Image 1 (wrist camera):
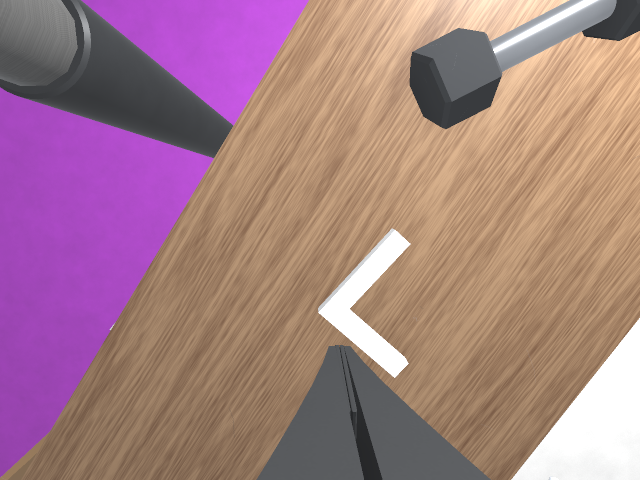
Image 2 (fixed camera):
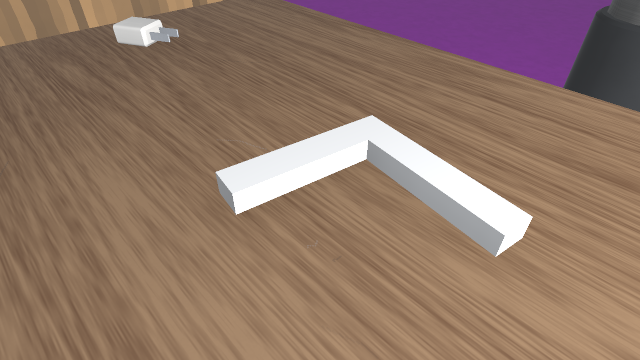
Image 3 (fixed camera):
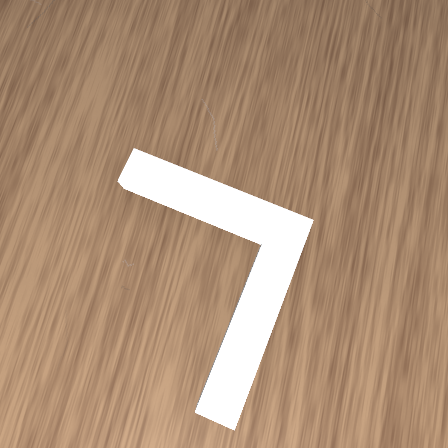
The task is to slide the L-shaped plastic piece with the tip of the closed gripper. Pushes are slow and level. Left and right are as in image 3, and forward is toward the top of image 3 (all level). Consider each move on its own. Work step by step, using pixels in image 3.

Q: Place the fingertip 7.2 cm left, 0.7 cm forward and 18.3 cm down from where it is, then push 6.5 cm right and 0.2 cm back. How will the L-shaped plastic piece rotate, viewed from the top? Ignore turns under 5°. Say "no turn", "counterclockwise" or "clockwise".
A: Center of mass: (229, 259)
Path: (184, 309) to (328, 315)
Looking along the push, its line passes 2.3 cm right of the center of mass.
Pushing on the right turns it counterclockwise.
Answer: counterclockwise

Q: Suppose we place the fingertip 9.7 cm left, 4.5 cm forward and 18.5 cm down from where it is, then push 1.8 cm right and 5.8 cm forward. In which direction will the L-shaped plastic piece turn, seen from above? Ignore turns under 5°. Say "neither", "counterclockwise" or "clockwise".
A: Center of mass: (229, 259)
Path: (134, 228) to (176, 117)
Looking along the push, its line passes 4.8 cm left of the center of mass.
Pushing on the left turns it clockwise.
Answer: clockwise

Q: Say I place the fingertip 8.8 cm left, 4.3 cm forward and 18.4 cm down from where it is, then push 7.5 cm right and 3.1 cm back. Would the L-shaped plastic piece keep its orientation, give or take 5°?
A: Center of mass: (229, 259)
Path: (153, 231) to (315, 298)
Looking along the push, its line passes 0.1 cm right of the center of mass.
That leaves almost no lever to turn it.
Answer: Yes.

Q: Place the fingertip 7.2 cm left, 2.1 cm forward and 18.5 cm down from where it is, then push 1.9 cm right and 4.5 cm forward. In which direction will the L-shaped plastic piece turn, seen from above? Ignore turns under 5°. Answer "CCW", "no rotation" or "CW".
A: Center of mass: (229, 259)
Path: (185, 278) to (225, 187)
Looking along the push, its line passes 1.6 cm left of the center of mass.
Pushing on the left turns it clockwise.
Answer: CW

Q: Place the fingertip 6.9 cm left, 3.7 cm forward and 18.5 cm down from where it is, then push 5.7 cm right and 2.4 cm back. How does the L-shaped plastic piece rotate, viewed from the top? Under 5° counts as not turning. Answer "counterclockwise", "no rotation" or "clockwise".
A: Center of mass: (229, 259)
Path: (193, 245) to (317, 297)
The line of the push goes through the center of mass.
That leaves almost no lever to turn it.
Answer: no rotation
